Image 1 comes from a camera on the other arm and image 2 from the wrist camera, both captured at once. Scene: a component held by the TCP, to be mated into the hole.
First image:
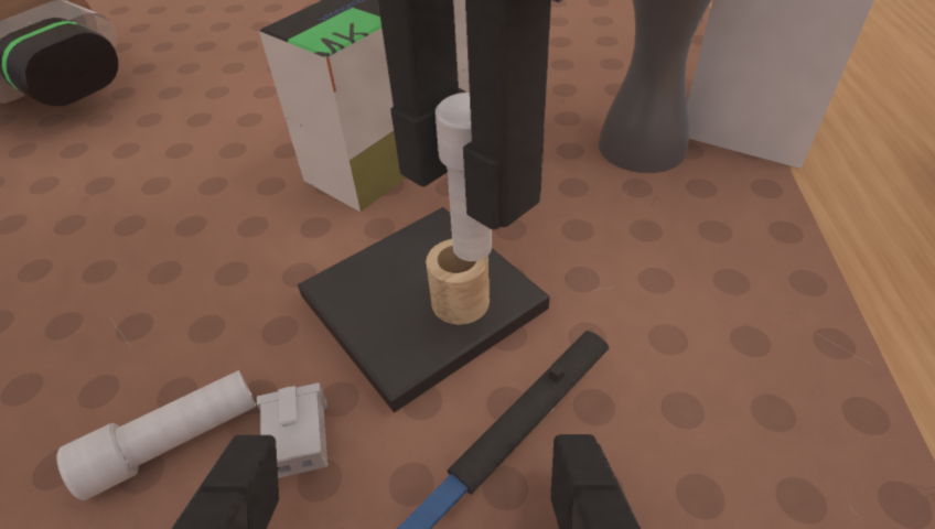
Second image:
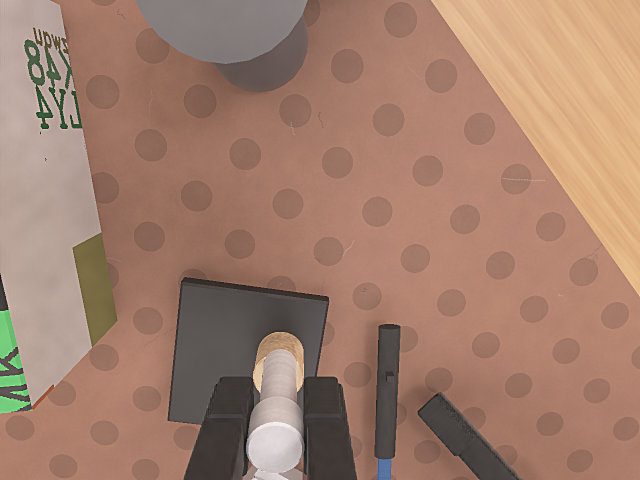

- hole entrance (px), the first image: x=457, y=258
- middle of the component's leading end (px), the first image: x=472, y=247
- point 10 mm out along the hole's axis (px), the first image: x=454, y=224
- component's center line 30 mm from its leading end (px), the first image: x=467, y=132
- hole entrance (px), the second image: x=278, y=377
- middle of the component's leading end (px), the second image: x=280, y=364
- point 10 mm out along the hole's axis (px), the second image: x=276, y=398
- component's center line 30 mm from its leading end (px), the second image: x=276, y=433
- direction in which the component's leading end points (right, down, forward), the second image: [-0.05, -0.22, 0.97]
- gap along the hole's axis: 1 mm
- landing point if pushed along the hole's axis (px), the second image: x=280, y=362
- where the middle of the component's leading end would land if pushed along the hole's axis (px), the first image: x=472, y=249
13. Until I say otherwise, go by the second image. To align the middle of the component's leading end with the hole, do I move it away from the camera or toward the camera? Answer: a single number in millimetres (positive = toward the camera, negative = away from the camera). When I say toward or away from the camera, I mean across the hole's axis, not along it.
-4
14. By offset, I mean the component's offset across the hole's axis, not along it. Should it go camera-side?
No.
